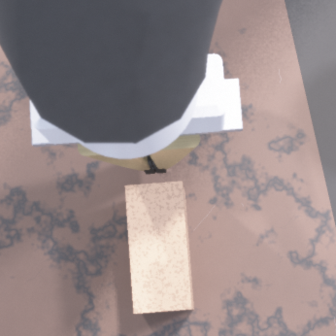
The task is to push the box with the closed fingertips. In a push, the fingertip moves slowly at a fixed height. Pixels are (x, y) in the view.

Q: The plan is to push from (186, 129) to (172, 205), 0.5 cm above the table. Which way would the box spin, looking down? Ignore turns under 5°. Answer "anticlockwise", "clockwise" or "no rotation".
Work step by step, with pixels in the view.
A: In the view, it goes mostly down.
The center of mass is at (160, 250).
The push's line passes through the center of mass.
Pushing down, through the center of mass, slides it with almost no turn.
Answer: no rotation
